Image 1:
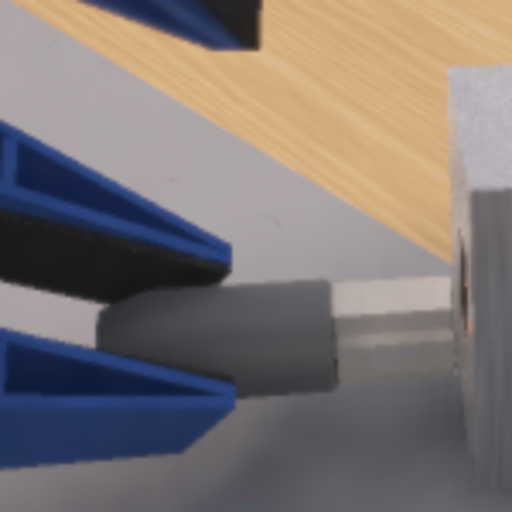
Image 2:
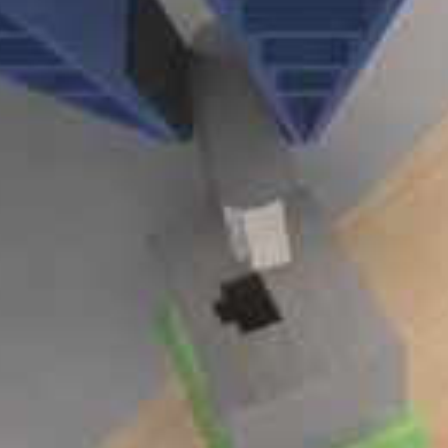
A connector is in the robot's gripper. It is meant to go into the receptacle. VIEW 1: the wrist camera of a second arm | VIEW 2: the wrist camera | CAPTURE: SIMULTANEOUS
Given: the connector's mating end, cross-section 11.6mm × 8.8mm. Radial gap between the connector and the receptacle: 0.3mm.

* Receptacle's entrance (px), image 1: (463, 284)
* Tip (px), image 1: (452, 326)
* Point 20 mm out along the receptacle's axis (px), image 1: (295, 295)
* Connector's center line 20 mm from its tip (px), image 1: (293, 337)
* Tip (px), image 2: (264, 244)
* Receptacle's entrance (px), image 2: (250, 302)
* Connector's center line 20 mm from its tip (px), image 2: (249, 158)
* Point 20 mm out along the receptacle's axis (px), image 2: (232, 218)
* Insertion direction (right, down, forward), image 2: [0.00, 0.67, 0.74]
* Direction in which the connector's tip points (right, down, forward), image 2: [0.00, 0.67, 0.74]
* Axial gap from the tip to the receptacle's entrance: 1.0 mm
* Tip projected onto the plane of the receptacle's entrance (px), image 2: (264, 248)
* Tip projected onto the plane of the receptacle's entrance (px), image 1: (460, 325)
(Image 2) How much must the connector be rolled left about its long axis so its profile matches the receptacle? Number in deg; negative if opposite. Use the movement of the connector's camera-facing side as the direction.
-6
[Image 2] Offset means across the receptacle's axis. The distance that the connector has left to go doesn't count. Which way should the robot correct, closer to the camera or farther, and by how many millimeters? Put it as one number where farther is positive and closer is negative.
-11.9 mm
